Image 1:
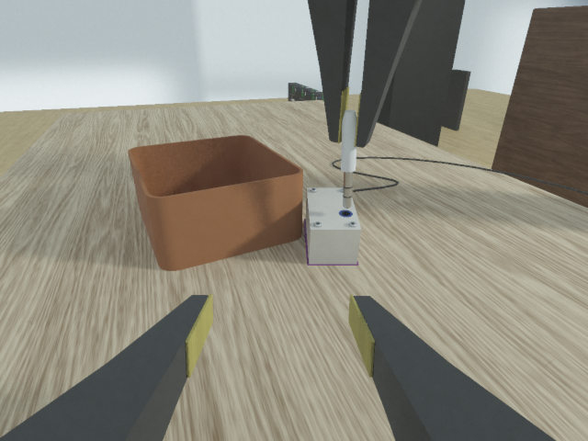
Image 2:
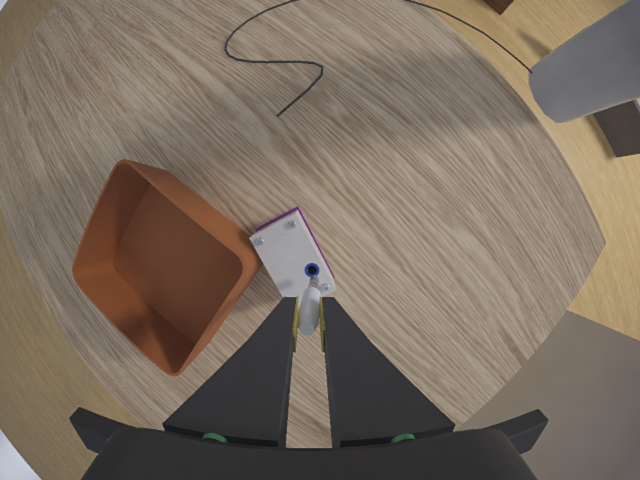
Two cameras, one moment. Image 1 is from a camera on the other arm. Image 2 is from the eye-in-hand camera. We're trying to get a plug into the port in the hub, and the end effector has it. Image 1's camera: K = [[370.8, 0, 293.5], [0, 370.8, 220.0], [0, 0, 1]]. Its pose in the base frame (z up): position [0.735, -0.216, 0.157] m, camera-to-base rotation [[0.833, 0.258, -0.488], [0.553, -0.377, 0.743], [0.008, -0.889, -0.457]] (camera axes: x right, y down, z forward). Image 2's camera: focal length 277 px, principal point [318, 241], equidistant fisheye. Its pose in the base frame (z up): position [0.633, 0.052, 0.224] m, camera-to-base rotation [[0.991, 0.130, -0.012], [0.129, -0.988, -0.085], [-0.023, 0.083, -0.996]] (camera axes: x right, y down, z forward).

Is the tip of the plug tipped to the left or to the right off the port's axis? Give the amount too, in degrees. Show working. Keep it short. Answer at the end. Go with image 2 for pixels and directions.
Tip at [314, 278]
50 mm back along its center line: [309, 310]
If it were straight, that would be at [315, 310]
The difference has a component of 6.2 px to the left
At about 2.01 px/mm, that's 6.2 / 2.01 = 3.1 mm
Its tail end leans asin(3.1 / 50) = 4° that way, so its tip points to the right
Final answer: right, 4°
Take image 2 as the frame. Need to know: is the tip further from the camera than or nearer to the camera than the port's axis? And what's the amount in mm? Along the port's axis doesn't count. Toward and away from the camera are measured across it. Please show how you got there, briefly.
Image 2: tip at [314, 278], port at [312, 270]
Image 1: tip at [346, 206], port at [345, 213]
Let g be the gap along the axis, d the offset away from image 2's camera, and s the offset to the right in image 2
s ≈ 1.4 mm
In image 2 it looks 5.9 mm out along the axis: 0.28 g + 0.96 d - 0.01 s = 5.9
In image 1 it looks 5.0 mm out along the axis: 0.85 g - 0.52 d - 0.13 s = 5.0
Solving: g = 8.4 mm, d = 3.7 mm
Final answer: further, 3.7 mm
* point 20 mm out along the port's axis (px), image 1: [348, 190]
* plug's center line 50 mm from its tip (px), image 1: [349, 141]
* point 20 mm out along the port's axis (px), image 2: [312, 279]
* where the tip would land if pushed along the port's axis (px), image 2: [314, 275]
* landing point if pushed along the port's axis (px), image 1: [345, 216]
